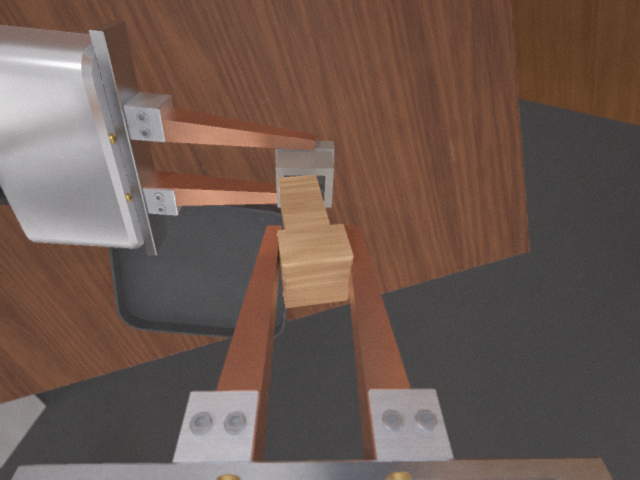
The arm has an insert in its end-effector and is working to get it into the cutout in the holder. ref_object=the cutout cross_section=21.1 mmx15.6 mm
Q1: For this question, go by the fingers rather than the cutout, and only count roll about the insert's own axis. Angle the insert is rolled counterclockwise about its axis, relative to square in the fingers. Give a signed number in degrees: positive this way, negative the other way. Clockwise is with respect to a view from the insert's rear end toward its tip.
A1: -0.4
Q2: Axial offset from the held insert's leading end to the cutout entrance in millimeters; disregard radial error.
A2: 7.4 mm
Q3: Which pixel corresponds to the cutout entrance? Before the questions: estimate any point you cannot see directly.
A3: [304, 188]
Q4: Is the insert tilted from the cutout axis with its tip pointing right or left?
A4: Left
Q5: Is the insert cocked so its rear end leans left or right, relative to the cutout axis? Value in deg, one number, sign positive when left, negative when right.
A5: -8.1
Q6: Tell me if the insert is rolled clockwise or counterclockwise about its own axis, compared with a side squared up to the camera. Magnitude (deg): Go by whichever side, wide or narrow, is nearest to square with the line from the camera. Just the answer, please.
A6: 8.2° clockwise
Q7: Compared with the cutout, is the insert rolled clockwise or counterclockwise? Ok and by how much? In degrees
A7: 1.3° counterclockwise
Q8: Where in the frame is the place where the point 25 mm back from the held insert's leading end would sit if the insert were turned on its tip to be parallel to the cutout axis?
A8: [296, 216]
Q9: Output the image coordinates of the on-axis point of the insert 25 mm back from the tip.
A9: [304, 219]
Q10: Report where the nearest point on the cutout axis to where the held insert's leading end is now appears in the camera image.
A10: [304, 196]
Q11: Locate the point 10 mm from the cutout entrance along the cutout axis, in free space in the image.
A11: [304, 199]
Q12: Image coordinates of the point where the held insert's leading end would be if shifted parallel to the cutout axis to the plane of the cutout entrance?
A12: [297, 179]
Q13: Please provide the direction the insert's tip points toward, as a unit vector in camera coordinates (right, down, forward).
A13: [-0.17, -0.69, 0.71]
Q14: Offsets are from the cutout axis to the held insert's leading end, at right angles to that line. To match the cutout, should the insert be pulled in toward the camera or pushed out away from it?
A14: Pushed out
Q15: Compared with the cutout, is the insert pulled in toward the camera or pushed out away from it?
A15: Pulled in
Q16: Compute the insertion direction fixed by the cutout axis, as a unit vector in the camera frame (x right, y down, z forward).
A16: [-0.03, -0.63, 0.78]
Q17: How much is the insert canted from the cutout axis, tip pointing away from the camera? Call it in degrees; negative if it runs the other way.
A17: -4.8
